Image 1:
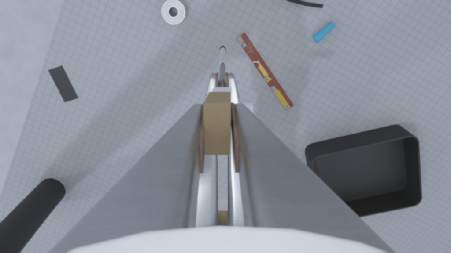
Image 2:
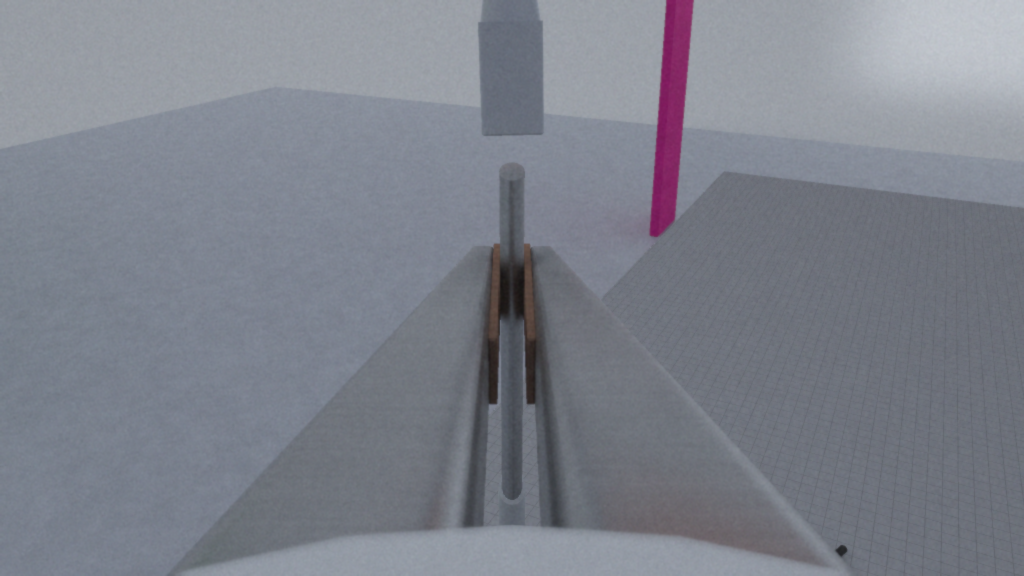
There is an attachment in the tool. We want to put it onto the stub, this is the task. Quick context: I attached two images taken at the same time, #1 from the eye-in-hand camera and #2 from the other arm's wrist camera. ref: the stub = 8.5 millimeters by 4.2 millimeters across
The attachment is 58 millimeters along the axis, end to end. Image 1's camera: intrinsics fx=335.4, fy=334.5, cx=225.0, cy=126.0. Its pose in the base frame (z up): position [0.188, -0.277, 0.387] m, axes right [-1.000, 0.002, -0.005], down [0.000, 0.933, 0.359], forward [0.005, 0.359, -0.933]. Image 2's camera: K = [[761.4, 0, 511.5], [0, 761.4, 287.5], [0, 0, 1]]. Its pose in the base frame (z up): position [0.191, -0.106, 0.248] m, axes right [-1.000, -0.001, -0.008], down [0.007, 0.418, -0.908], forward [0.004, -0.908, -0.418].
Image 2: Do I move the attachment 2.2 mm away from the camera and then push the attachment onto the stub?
Not yet. That move goes the wrong way. Tilt the attachment's rear end 10.2° towards the camera, pivoting on its leading end. Shift the attachment 2.2 mm towards the camera. Then guide it straight on.
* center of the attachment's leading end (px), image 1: (222, 100)
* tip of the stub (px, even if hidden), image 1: (221, 100)
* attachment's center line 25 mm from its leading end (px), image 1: (220, 110)
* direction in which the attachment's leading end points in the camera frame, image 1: [0.02, -0.25, 0.97]
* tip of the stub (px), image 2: (512, 171)
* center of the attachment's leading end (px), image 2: (512, 130)
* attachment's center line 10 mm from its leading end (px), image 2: (511, 65)
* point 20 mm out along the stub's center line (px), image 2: (512, 43)
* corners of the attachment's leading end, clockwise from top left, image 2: (484, 126), (541, 124), (544, 135), (481, 136)
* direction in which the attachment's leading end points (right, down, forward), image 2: [0.02, 0.95, 0.31]
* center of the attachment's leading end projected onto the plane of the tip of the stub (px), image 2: (512, 166)
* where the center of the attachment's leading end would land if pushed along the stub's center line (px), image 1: (222, 96)
